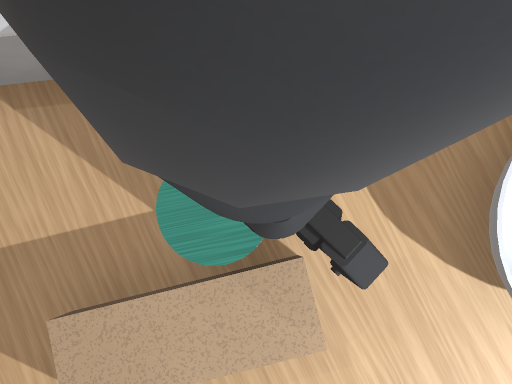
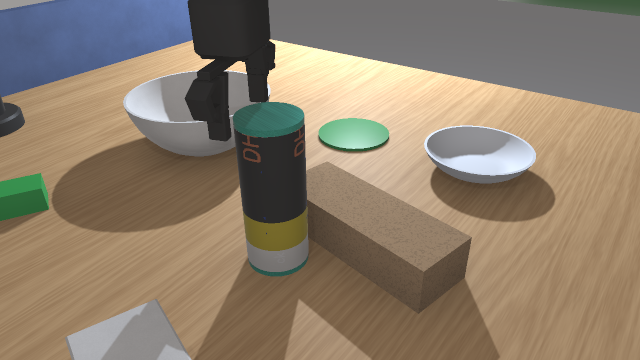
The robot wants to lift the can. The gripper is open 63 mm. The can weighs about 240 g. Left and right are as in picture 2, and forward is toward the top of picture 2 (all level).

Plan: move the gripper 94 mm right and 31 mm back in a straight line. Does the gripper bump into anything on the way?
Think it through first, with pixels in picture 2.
Path of the gripper's tip: [241, 117] to [368, 134]
Height above the table: 128 mm to 128 mm
Nothing is in the way.
Answer: No.
